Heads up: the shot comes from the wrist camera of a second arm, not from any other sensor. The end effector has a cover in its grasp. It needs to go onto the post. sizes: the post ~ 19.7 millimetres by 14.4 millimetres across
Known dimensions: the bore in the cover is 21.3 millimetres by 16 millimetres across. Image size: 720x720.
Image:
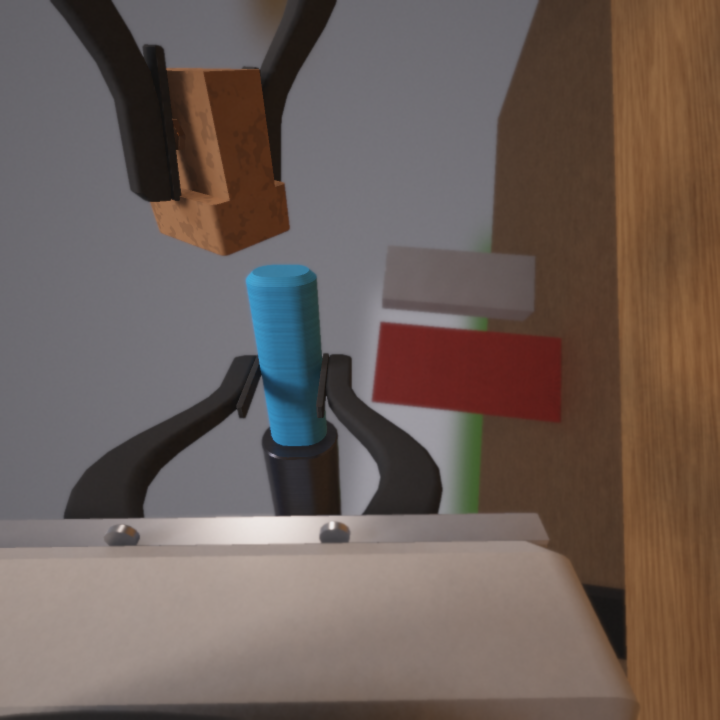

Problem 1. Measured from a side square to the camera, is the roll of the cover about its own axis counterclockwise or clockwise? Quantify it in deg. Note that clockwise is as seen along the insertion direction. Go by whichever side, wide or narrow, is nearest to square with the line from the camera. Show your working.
Across its leading end, its midline runs from (188, 244) to (257, 219)
Square to the camera, that would run from (180, 236) to (268, 226)
So it's rolled about 34° counterclockwise
=> counterclockwise, 34°

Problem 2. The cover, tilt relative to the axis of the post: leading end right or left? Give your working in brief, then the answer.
Leading end at (225, 231)
30 mm back along its center line: (194, 92)
If it were straight, that would be at (200, 92)
The difference has a component of 4.6 px left
At about 4.84 px/mm, that's 4.6 / 4.84 = 1.0 mm
Its back end leans asin(1.0 / 30) = 2° that way, so its leading end points right
=> right

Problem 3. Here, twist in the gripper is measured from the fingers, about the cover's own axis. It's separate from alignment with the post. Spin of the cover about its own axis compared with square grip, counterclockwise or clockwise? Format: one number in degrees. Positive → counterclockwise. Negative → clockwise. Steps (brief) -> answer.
Across its leading end, its midline runs from (188, 244) to (257, 219)
Square in the fingers, that would run from (188, 244) to (257, 219)
So it's rolled about 0°
=> 0

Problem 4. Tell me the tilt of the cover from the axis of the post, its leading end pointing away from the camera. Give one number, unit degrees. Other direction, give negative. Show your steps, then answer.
If it were straight, the cover would be seen about 77° from end-on
It's seen about 71° from end-on
Its back end leans 77 - 71 = 6° closer to the camera, so its leading end points farther from the camera
=> +6

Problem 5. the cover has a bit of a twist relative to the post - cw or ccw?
cw

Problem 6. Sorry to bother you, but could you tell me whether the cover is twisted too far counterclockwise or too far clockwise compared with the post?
Clockwise
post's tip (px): (280, 270)
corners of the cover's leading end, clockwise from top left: (157, 232), (226, 210), (293, 229), (224, 257)
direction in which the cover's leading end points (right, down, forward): [0.01, 0.78, 0.62]
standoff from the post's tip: 10.7 mm
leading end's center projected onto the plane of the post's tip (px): (232, 270)
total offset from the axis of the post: 13.3 mm
